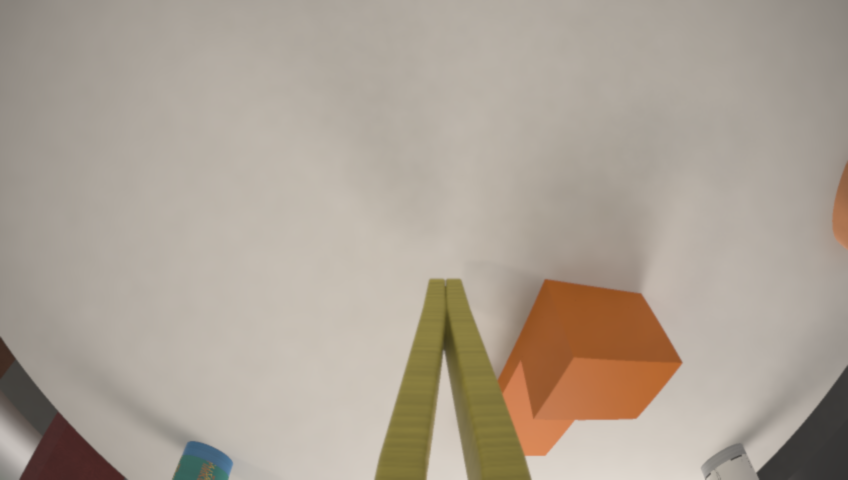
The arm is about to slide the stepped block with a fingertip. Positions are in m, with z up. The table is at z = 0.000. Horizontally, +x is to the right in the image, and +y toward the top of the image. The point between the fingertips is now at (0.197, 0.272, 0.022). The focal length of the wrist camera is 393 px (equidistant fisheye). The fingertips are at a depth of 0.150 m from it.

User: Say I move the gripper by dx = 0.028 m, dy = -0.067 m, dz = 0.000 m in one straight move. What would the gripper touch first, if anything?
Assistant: Nothing
